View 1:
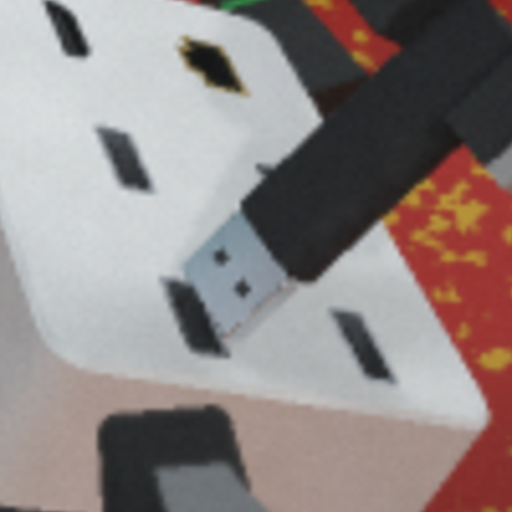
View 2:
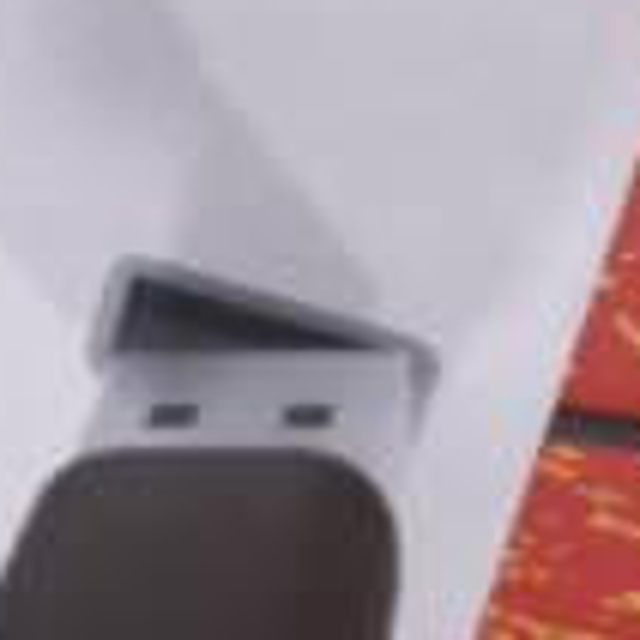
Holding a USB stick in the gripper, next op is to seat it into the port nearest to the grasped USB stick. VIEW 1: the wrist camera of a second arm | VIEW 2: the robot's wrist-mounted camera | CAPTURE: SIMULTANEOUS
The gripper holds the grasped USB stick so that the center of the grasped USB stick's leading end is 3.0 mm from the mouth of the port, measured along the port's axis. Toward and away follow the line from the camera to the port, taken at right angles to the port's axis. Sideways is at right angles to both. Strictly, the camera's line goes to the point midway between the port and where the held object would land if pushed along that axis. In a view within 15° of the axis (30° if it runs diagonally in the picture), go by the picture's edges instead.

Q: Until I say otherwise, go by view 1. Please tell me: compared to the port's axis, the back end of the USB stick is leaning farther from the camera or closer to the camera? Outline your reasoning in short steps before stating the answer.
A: If it were straight, the USB stick would be seen about 58° from end-on
It's seen about 71° from end-on
Its back end leans 71 - 58 = 13° farther from the camera, so its tip points closer to the camera
Answer: Farther
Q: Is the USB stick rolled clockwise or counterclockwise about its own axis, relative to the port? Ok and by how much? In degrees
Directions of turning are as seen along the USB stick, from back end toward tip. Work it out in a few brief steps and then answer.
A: Across its tip, its midline runs from [186, 268] to [233, 340]
Matched to the port, that would run from [194, 271] to [225, 337]
So it's rolled about 17° counterclockwise
Answer: 17° counterclockwise
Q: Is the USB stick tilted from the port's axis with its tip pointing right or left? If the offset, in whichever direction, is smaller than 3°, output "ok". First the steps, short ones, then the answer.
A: Tip at [209, 303]
50 mm back along its center line: [488, 41]
If it were straight, that would be at [405, 3]
The difference has a component of 93.0 px right
At about 8.34 px/mm, that's 93.0 / 8.34 = 11.2 mm
Its back end leans asin(11.2 / 50) = 13° that way, so its tip points left
Answer: Left
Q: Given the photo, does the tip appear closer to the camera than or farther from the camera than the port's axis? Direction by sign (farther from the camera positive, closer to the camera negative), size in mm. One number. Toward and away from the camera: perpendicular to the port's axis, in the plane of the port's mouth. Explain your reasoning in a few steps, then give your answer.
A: View 1: tip at [209, 303], port at [193, 316]
View 2: tip at [263, 405], port at [262, 360]
Let g be the gap along the axis, d the offset away from view 1's camera, and s the offset to the right in view 1
s ≈ 0.9 mm
In view 1 it looks 2.5 mm out along the axis: 0.84 g + 0.54 d = 2.5
In view 2 it looks 1.6 mm out along the axis: 0.69 g - 0.47 d - 0.55 s = 1.6
Solving: g = 3.0 mm, d = 0.0 mm
Answer: 0.0
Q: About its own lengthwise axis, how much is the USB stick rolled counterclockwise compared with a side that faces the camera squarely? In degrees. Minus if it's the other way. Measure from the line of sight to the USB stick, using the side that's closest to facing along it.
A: -26
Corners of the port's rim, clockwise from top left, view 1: [163, 279], [194, 285], [224, 354], [193, 348]
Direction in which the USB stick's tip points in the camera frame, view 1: [-0.68, 0.70, 0.20]
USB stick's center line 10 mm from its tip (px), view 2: [221, 531]
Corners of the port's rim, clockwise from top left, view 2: [131, 270], [420, 357], [390, 448], [105, 362]
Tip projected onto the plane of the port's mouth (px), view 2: [279, 352]
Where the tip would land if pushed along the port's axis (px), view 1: [199, 320]
